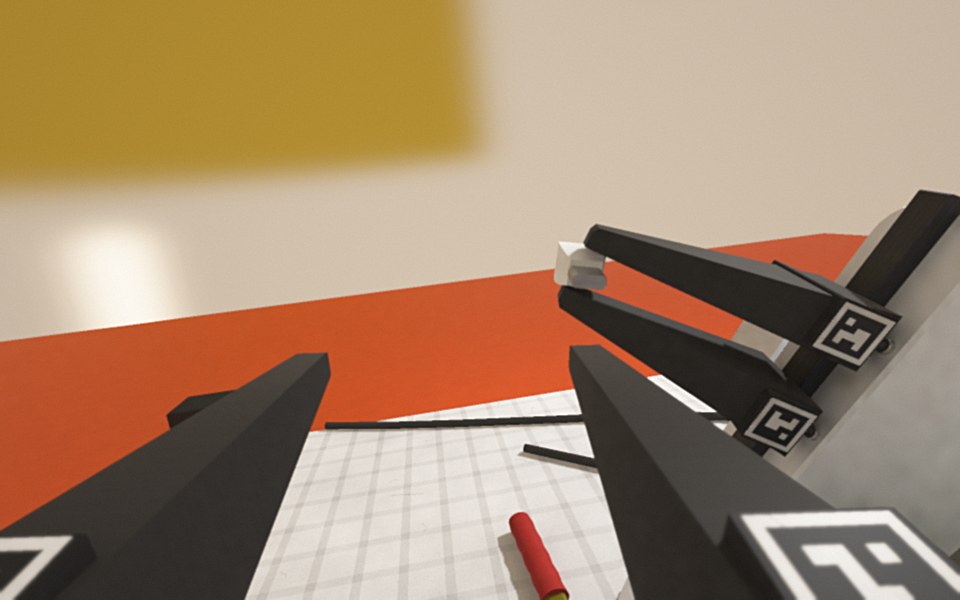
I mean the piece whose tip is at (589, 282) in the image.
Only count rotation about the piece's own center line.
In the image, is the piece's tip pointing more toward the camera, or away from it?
toward

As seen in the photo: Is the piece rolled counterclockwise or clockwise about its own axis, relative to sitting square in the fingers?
counterclockwise

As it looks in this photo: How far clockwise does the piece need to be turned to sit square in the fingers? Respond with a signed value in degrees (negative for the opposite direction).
+16.7
